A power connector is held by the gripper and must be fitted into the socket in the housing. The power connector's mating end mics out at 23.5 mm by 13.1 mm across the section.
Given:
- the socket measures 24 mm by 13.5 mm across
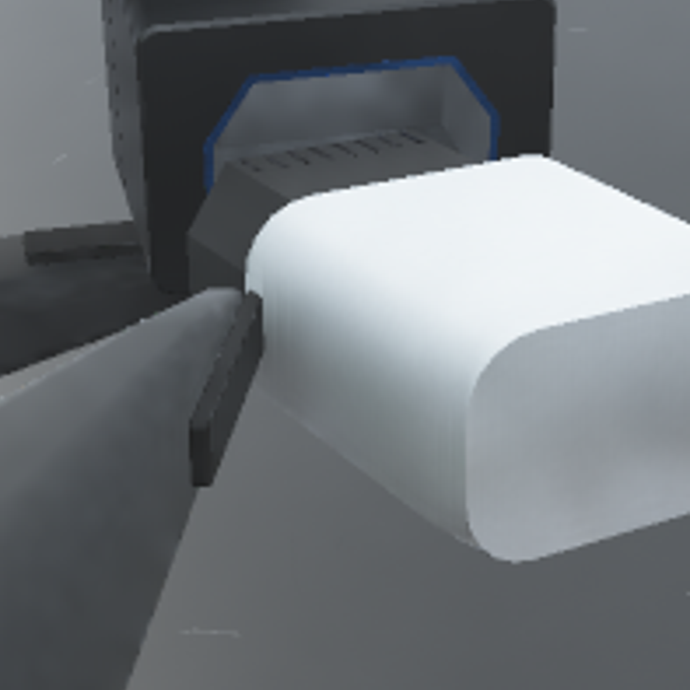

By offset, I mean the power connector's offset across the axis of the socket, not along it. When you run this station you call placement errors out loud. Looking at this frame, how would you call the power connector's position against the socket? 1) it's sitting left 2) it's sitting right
1
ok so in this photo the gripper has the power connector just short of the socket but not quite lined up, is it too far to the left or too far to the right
too far to the left
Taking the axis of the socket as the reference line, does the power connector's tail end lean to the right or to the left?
Right
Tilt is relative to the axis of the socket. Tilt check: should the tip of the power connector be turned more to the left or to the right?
right
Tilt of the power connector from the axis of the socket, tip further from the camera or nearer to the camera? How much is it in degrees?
Further, 3°
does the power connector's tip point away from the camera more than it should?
yes
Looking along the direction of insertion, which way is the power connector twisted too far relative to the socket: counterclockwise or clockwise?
clockwise
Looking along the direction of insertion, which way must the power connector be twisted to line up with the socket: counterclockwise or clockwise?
counterclockwise
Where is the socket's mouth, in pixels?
x=354, y=146
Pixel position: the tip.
x=321, y=222
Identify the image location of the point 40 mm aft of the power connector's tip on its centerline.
x=606, y=393
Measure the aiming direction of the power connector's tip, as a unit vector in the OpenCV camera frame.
[-0.55, -0.33, 0.77]
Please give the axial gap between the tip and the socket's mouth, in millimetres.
11.9 mm
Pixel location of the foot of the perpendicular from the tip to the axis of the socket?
x=387, y=212
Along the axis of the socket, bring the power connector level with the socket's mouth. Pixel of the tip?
x=291, y=155
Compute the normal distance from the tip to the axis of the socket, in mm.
5.4 mm
